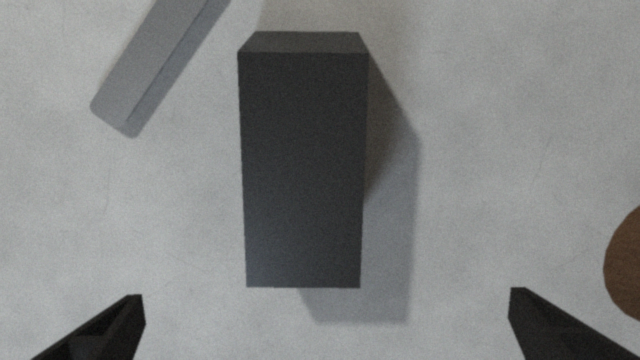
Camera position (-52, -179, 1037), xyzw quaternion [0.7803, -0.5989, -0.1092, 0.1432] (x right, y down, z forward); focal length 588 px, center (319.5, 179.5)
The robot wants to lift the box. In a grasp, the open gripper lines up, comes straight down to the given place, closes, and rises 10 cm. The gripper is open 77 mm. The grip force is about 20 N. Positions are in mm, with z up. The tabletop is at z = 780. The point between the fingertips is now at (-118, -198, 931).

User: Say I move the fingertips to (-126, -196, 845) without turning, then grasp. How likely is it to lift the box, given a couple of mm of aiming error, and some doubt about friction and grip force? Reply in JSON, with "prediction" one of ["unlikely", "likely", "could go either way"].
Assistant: {"prediction": "unlikely"}

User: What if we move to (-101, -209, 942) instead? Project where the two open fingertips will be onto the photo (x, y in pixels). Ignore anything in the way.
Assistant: (204, 277) and (623, 270)

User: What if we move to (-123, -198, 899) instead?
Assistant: (174, 257) and (466, 251)

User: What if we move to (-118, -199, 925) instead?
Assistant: (155, 297) and (506, 290)

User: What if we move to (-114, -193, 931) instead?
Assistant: (125, 284) and (496, 277)
